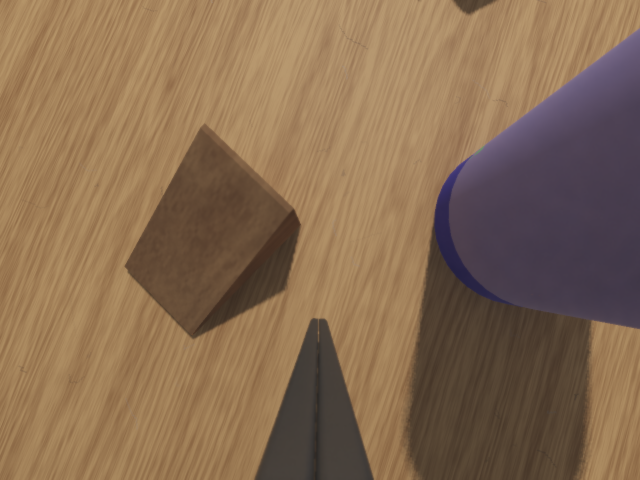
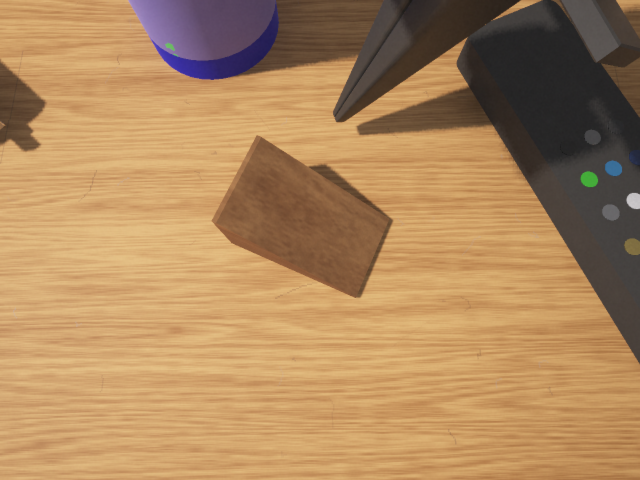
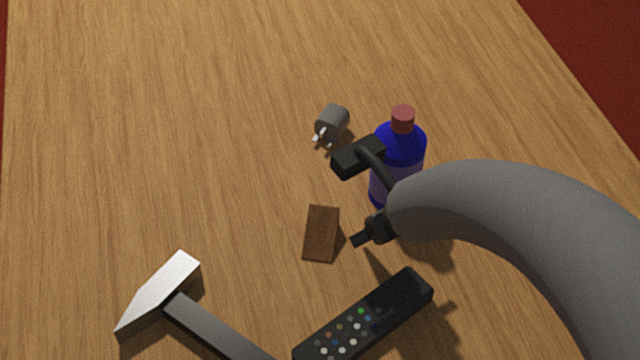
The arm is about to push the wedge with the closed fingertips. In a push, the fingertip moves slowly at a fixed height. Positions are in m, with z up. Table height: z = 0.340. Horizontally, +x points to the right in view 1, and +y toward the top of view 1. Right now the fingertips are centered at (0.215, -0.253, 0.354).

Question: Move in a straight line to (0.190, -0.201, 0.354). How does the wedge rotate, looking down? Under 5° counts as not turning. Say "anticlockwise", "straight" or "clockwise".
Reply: anticlockwise
